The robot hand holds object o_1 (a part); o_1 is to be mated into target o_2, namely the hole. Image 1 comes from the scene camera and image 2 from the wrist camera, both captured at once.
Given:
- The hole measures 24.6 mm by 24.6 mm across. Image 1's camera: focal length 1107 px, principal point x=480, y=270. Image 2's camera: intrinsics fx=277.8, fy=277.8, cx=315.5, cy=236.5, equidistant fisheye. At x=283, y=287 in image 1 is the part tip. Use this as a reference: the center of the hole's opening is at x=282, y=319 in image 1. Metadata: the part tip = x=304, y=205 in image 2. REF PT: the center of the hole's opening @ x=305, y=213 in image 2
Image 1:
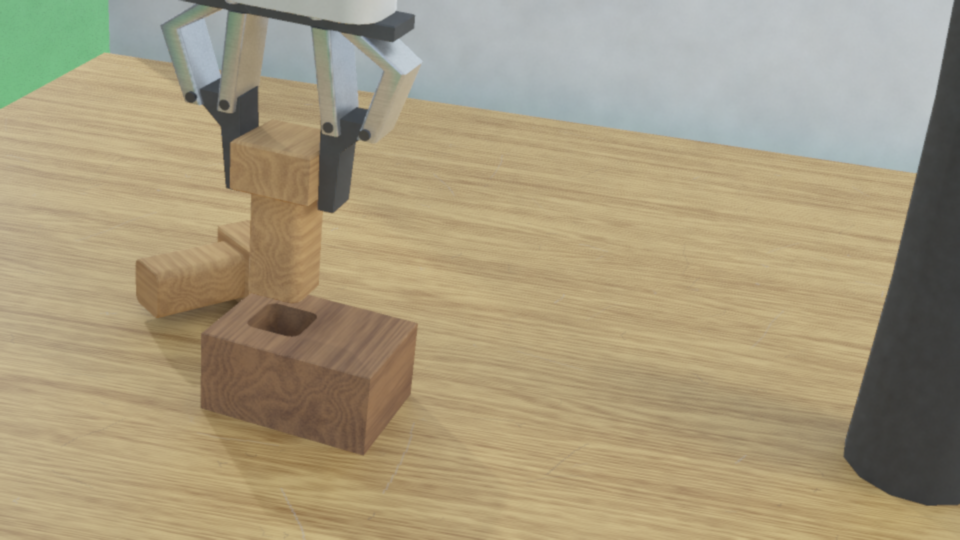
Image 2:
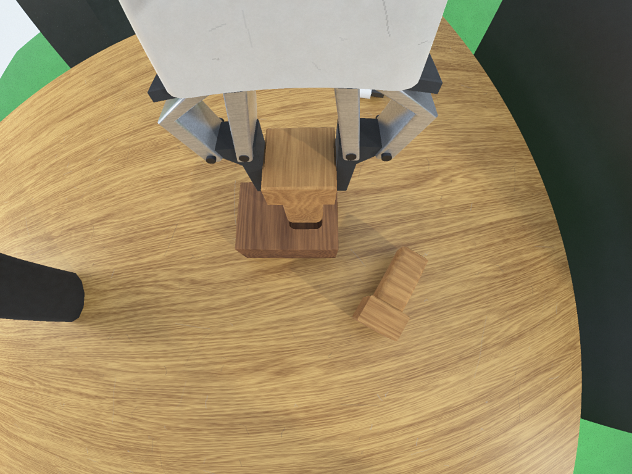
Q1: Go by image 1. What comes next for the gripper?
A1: It's lined up and straight, so guide it straight in.
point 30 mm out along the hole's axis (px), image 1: x=285, y=256
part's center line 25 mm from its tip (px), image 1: x=286, y=234
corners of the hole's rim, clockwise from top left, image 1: x=243, y=324, x=270, y=301, x=320, y=314, x=295, y=338
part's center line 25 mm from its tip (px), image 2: x=303, y=191
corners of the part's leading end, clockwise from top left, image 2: x=288, y=190, x=321, y=190, x=321, y=221, x=287, y=221
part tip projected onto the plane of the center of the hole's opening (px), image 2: x=305, y=213
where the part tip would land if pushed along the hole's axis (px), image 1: x=282, y=319
